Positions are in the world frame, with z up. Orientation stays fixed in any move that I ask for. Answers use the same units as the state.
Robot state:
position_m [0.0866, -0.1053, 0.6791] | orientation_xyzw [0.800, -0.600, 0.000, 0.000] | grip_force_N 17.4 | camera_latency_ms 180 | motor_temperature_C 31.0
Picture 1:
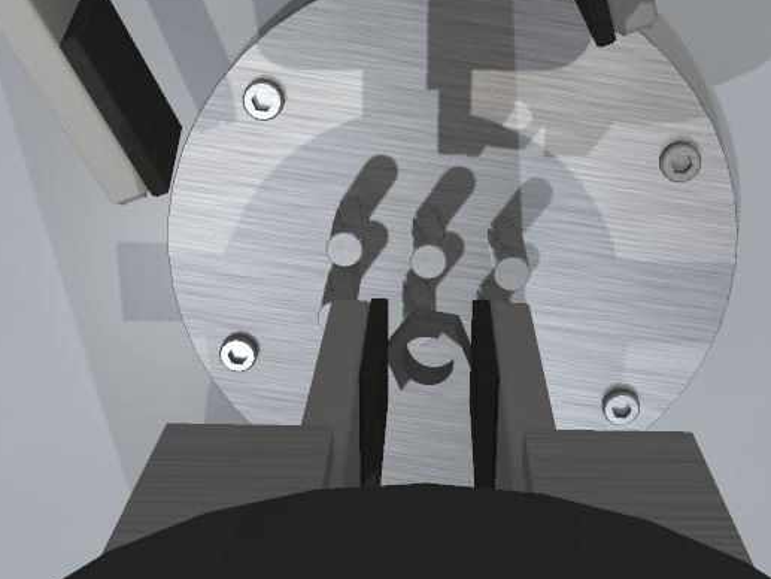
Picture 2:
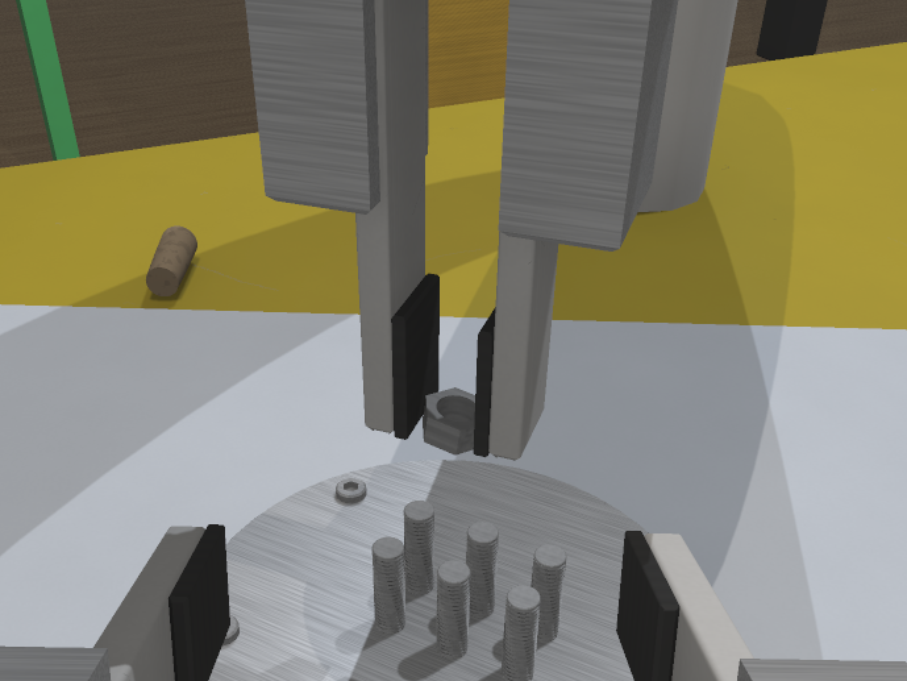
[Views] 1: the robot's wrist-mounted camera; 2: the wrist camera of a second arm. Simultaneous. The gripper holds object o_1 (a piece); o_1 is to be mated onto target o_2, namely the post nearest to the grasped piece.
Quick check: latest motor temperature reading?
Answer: 31.0 C

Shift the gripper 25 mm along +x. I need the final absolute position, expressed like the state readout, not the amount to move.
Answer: [0.1116, -0.1053, 0.6791]

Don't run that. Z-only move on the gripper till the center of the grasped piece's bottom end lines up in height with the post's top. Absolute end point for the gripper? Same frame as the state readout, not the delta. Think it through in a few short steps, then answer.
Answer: Now at [0.0866, -0.1053, 0.6791]
Move by [0.0000, 0.0000, -0.0291]
x: 0.0866 + 0.0000 = 0.0866
y: -0.1053 + 0.0000 = -0.1053
z: 0.6791 - 0.0291 = 0.6500
Answer: [0.0866, -0.1053, 0.6500]
